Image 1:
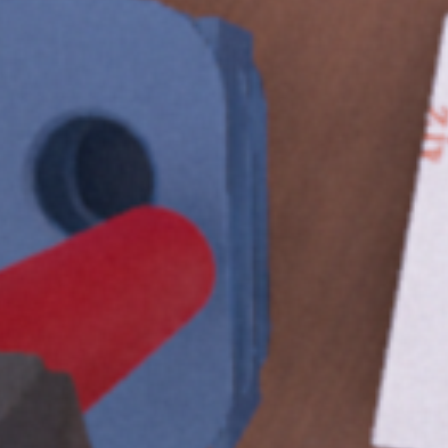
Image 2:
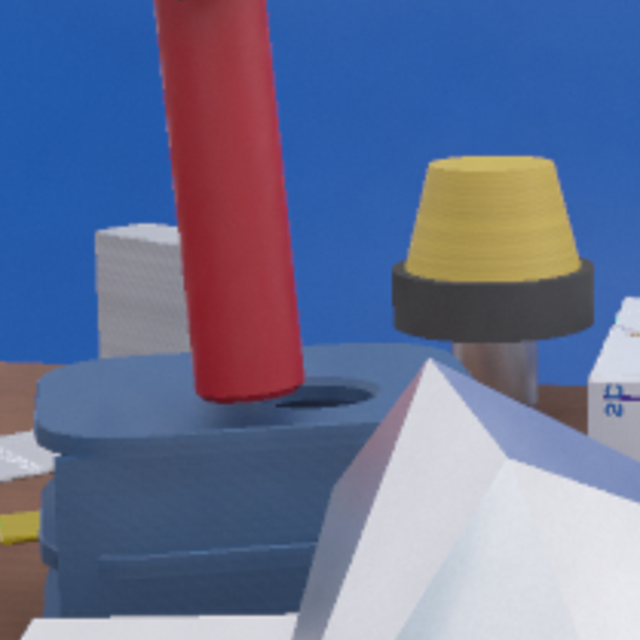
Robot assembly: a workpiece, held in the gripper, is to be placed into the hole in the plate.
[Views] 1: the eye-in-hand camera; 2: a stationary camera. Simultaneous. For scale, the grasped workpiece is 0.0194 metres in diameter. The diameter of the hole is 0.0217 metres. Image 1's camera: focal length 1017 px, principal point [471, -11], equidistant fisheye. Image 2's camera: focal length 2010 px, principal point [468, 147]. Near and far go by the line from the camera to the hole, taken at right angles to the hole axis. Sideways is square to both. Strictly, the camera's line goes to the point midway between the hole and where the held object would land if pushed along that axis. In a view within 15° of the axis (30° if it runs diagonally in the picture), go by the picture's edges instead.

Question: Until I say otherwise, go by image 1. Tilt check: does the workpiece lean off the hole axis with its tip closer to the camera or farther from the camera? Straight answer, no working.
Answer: Closer
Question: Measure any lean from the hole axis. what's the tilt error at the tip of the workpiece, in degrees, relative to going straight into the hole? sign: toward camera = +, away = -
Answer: +5°
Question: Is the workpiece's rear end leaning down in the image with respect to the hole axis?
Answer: Yes
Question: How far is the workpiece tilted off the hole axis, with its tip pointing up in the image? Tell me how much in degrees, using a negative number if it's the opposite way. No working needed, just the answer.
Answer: 2
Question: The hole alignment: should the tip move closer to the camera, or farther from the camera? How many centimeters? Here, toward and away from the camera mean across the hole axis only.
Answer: Farther, 0.7 cm
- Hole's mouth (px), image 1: [89, 181]
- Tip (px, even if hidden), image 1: [159, 265]
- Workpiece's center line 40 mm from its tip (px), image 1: [55, 332]
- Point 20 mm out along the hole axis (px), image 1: [45, 190]
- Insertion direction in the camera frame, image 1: [-0.04, 0.12, 0.99]
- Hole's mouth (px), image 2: [315, 392]
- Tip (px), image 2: [251, 393]
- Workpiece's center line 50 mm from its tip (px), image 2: [221, 112]
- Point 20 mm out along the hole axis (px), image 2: [312, 285]
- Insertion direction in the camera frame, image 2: [0.02, 0.99, 0.12]
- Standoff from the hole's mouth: 0.3 cm
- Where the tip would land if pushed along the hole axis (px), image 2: [251, 413]
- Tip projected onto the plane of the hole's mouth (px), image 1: [164, 261]
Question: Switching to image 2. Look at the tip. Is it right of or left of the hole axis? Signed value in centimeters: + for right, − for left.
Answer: -1.2
